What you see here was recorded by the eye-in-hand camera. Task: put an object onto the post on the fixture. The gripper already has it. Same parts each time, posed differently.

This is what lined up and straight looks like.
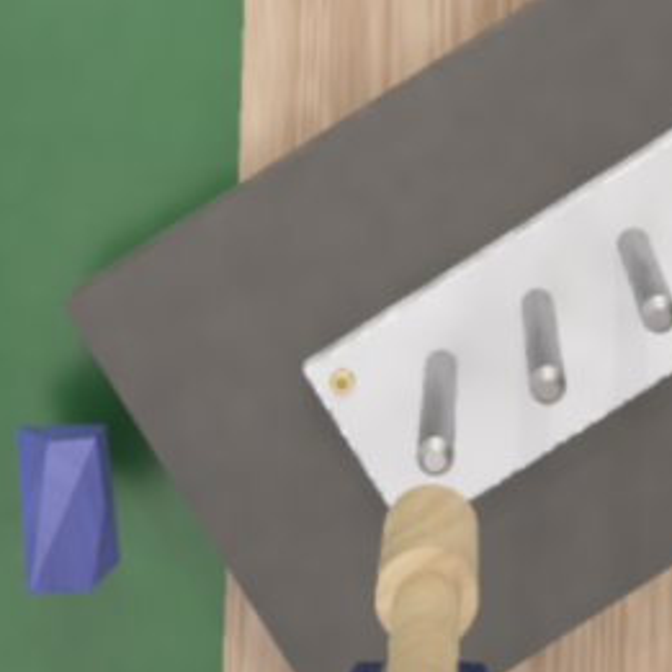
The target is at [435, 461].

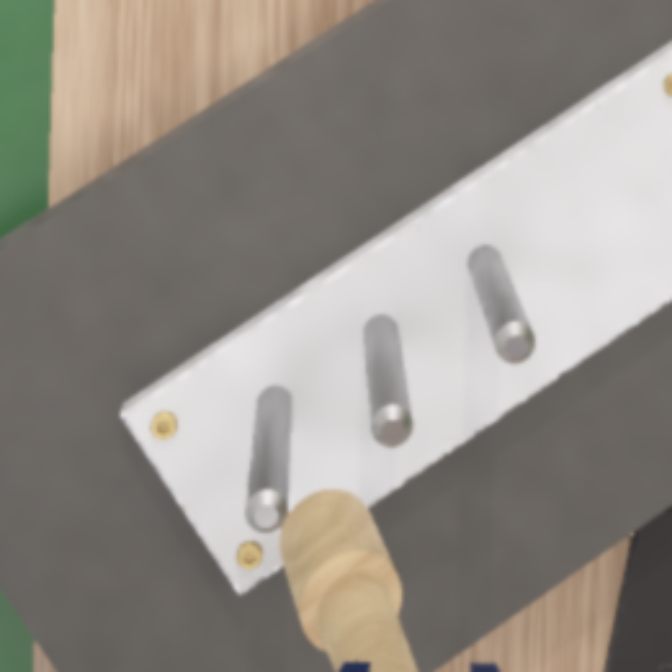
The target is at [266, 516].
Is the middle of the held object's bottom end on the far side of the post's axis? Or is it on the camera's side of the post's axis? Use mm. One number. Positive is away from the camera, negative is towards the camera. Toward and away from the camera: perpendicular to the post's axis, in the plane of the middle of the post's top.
2.4
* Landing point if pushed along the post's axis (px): [325, 530]

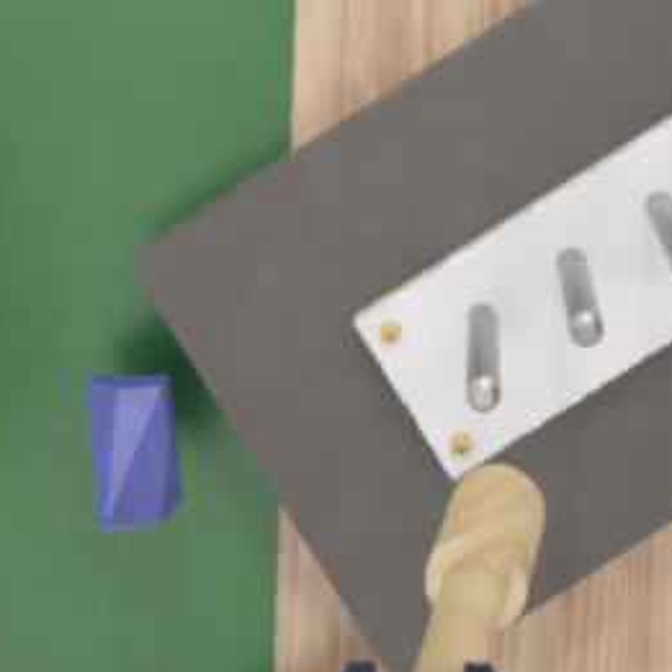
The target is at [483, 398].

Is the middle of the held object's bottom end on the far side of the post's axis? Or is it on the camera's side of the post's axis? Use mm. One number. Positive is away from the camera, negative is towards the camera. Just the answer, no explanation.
-1.8

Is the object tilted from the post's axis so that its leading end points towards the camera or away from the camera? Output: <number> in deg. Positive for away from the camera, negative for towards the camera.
-4
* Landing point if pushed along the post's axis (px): [494, 387]

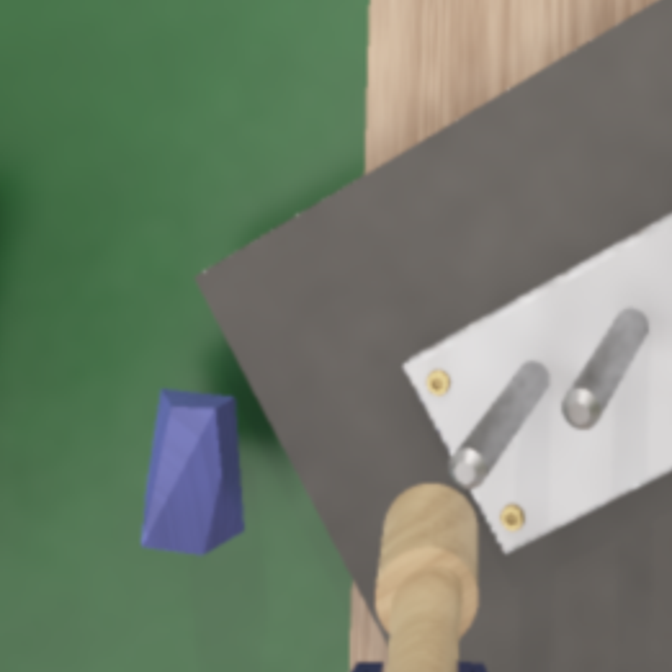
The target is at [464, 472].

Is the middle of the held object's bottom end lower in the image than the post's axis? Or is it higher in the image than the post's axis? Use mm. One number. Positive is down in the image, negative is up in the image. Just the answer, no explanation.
1.8

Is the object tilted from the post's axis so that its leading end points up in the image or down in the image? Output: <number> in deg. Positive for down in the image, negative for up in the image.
0
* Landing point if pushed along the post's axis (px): [463, 484]

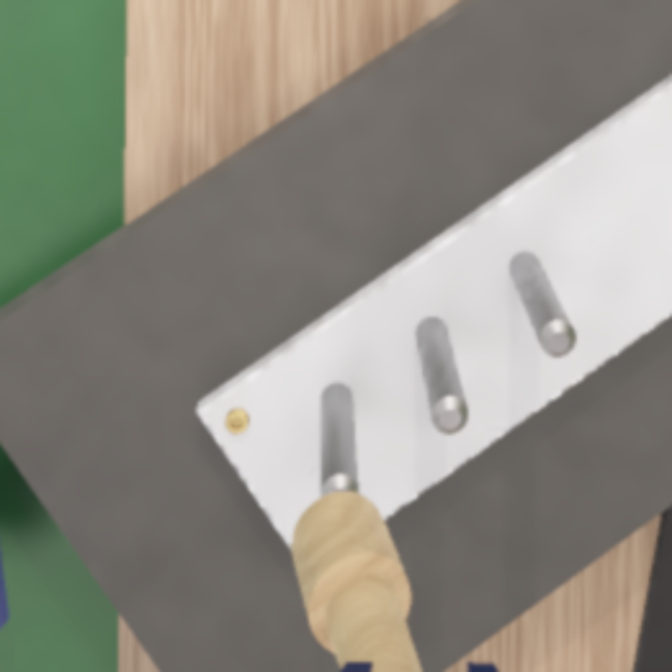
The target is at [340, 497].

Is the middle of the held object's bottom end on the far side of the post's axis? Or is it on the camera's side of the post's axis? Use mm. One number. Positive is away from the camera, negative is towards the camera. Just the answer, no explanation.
-5.9

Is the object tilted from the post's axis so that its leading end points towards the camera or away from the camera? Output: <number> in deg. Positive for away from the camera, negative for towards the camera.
0
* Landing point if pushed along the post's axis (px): [336, 461]

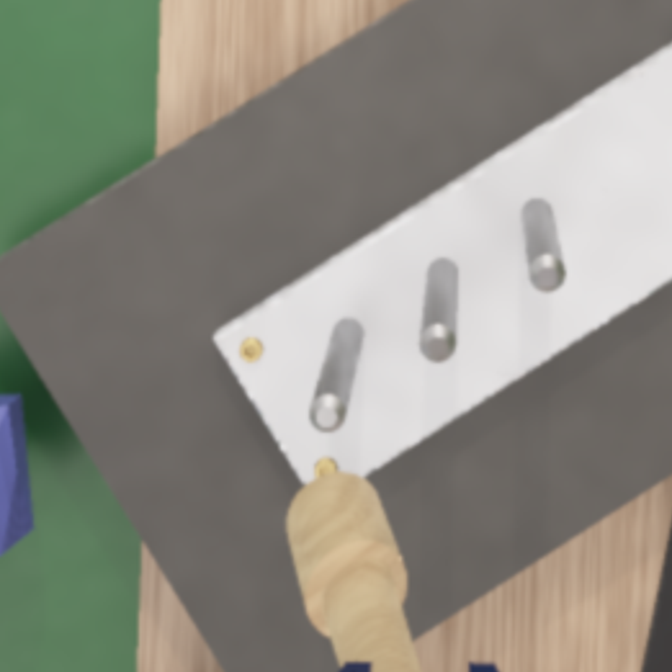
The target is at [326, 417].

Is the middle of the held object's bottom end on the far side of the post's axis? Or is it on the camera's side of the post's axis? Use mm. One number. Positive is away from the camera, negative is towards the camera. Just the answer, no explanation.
1.8

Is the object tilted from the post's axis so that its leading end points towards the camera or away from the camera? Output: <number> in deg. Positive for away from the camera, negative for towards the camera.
-1
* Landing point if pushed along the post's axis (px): [350, 433]

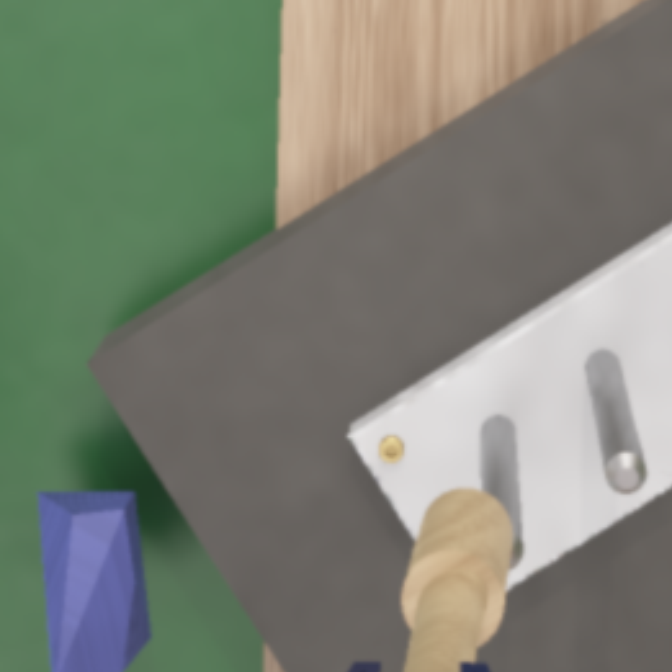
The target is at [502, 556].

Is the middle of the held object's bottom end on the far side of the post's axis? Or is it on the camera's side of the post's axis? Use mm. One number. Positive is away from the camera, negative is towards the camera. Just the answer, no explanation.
-4.0

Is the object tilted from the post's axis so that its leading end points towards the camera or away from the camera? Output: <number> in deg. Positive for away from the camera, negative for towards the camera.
2
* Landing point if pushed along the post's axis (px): [466, 529]
